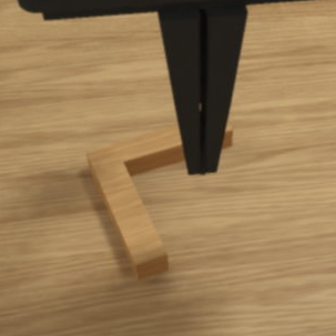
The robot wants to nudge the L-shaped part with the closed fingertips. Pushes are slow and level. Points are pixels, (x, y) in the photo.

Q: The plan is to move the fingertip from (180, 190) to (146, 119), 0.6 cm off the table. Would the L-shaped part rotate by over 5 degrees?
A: Yes
